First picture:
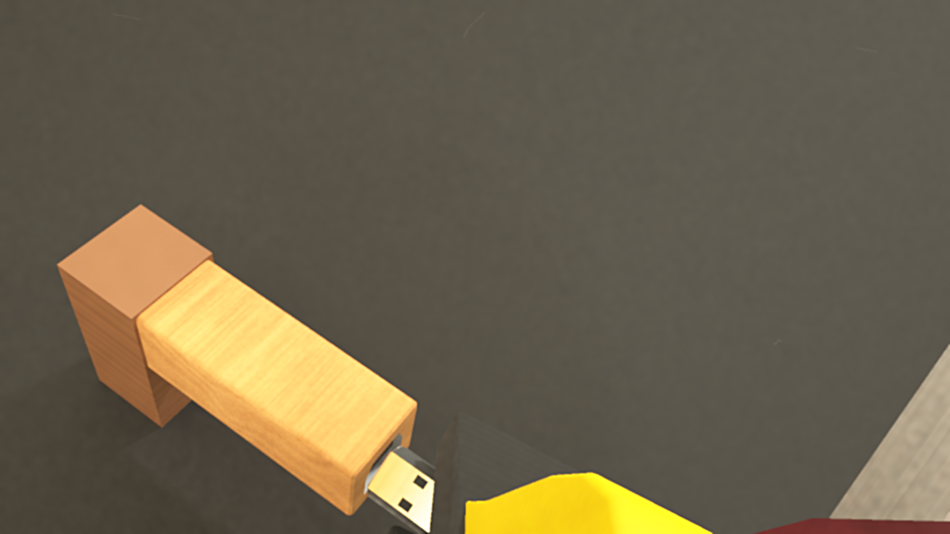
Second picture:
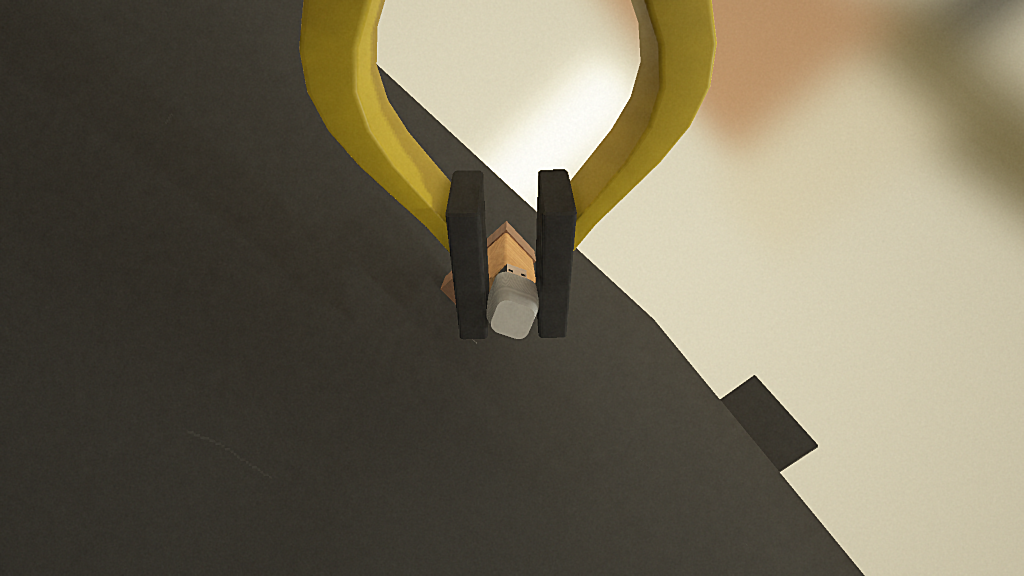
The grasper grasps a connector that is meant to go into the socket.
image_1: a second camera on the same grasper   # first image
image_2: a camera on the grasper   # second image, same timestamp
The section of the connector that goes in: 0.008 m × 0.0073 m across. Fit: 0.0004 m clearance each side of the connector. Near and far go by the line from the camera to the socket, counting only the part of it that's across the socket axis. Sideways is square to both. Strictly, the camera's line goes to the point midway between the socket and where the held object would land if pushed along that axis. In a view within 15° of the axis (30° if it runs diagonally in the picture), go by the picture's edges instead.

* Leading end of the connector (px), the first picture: (384, 470)
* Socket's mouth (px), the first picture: (384, 460)
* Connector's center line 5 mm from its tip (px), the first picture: (413, 491)
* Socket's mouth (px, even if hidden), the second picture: (504, 299)
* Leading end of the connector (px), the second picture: (512, 278)
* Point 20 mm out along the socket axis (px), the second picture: (503, 327)
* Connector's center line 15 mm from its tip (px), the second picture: (512, 297)
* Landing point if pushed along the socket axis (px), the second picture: (512, 275)
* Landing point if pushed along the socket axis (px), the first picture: (370, 460)
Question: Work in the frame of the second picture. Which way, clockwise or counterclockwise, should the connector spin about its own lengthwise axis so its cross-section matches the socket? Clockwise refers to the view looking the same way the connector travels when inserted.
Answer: Clockwise
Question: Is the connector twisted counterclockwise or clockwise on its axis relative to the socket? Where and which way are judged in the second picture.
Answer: Counterclockwise
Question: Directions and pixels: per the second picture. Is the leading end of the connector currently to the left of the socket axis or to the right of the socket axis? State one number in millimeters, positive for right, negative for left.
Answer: 2.1
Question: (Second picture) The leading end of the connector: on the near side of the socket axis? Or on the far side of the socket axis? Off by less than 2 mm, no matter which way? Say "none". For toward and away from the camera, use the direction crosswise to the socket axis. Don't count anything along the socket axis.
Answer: Near side
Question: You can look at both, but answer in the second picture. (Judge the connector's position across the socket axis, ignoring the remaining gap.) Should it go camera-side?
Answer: No.
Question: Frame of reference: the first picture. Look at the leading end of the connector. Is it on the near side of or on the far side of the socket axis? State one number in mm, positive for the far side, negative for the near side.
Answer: -7.3
